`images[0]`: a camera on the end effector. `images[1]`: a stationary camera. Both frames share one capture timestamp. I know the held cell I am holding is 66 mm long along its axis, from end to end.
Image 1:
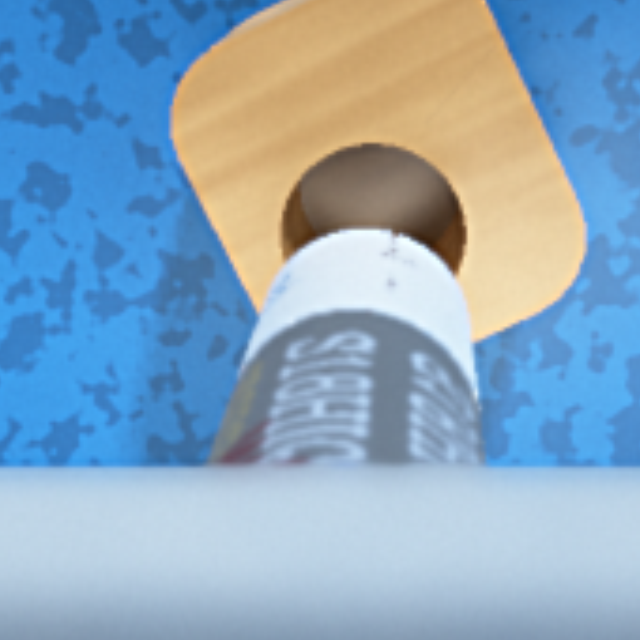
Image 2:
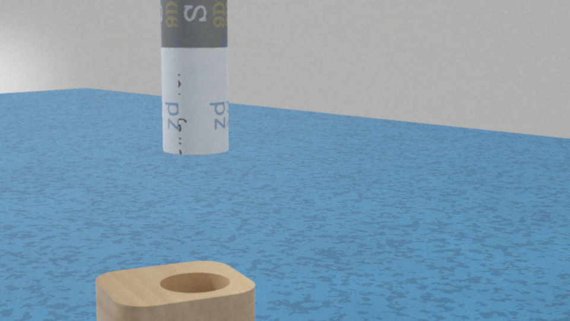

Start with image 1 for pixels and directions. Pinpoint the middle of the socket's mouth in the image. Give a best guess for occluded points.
(372, 236)
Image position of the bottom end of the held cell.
(365, 330)
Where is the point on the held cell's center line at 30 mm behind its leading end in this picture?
(352, 436)
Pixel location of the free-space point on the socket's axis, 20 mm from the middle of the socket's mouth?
(367, 276)
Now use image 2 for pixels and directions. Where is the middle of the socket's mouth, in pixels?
(195, 282)
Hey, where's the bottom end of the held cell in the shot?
(196, 151)
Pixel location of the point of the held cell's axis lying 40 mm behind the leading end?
(194, 6)
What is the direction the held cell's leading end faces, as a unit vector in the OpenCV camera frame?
[0.00, 0.99, 0.15]
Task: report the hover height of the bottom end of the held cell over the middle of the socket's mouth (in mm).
38.1 mm
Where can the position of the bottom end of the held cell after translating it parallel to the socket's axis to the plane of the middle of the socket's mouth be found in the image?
(197, 282)
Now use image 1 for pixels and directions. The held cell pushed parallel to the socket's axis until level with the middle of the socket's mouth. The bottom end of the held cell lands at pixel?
(376, 243)
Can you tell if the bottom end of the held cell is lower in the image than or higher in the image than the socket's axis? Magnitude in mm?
Lower, 0.8 mm
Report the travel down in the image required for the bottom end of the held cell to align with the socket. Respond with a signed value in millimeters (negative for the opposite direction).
-0.8
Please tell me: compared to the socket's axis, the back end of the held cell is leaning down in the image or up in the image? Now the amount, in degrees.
0°
